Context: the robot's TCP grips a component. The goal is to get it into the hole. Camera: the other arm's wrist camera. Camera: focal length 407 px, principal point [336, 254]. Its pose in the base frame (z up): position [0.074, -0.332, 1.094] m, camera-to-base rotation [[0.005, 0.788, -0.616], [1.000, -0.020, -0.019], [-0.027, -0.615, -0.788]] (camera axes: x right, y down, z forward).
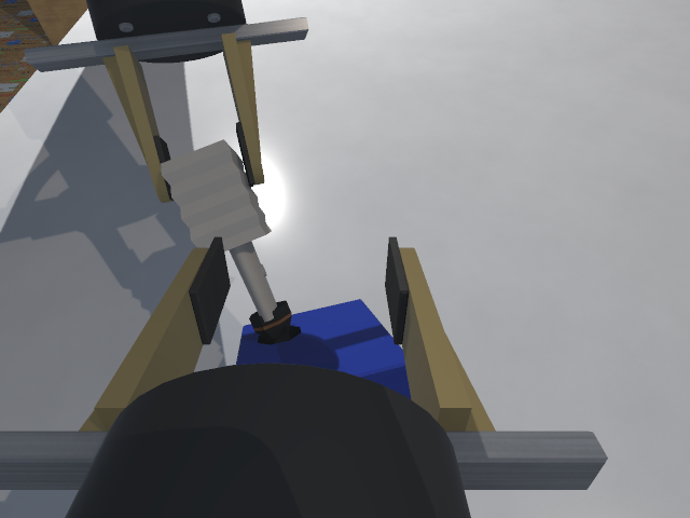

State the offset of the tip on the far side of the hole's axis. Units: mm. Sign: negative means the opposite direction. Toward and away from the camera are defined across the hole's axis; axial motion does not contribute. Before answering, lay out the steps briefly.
Tip at [278, 333], hole at [279, 334]
Gap along the axis ≈ 1.7 mm
Pushed straight in, it lands at [279, 336]
Its miss has a component of 2.2 px to the near side
Scale that way ≈ 0.72 px/mm
Offset = 2.2 / 0.72 = 3.1 mm
So: -3.1

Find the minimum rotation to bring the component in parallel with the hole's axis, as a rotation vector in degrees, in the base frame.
[-9, 3, -7]

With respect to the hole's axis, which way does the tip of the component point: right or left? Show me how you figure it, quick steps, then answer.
Tip at [278, 333]
50 mm back along its center line: [237, 237]
If it were straight, that would be at [256, 232]
The difference has a component of 19.9 px left
At about 2.2 px/mm, that's 19.9 / 2.2 = 9.0 mm
Its tail end leans asin(9.0 / 50) = 10° that way, so its tip points right
So: Right

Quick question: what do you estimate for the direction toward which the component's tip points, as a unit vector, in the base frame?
[0.65, 0.35, -0.68]

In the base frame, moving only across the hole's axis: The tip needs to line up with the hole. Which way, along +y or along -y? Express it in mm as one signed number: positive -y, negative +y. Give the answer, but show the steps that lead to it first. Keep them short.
Move right ≈ 0.3 mm, along [-0.27, 0.96, -0.03]
Move to the far side ≈ 3.1 mm, along [-0.71, -0.23, -0.67]
y: 0.3 × 0.96 + 3.1 × -0.23 = -0.4 mm
So: 0.4

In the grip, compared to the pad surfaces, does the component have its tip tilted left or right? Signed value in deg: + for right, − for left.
10

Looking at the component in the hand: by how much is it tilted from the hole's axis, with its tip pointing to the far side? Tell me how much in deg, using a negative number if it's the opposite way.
-5

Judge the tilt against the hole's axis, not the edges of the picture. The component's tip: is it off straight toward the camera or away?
Toward, by 5°.

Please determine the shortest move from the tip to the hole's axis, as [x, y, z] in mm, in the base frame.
[-2.2, -0.4, -2.0]
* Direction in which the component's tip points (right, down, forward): [0.37, 0.92, 0.13]
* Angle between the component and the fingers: 10 degrees
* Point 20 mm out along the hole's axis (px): [270, 296]
